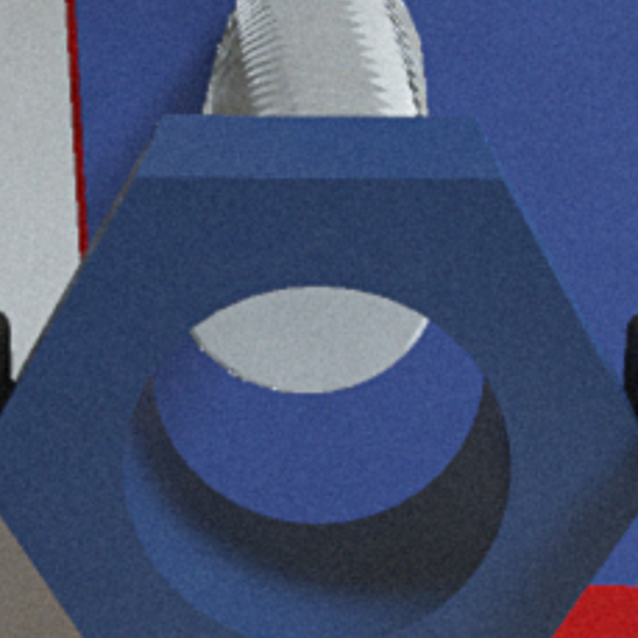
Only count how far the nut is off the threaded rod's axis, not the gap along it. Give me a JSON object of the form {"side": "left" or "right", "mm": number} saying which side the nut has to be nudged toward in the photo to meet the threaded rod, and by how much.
{"side": "left", "mm": 1.5}
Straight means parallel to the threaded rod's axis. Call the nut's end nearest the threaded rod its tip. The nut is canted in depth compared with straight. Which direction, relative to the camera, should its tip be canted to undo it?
Toward the camera
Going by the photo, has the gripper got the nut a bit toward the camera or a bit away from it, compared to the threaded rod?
A bit toward the camera, 0.7 mm.
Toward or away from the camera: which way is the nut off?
Toward the camera
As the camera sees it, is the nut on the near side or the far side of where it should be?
the near side
